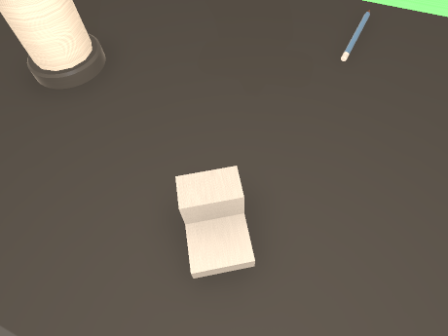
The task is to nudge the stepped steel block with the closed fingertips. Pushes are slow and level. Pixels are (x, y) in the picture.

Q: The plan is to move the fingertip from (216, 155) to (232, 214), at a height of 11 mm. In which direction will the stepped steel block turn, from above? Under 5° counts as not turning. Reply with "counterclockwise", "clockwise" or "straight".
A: clockwise
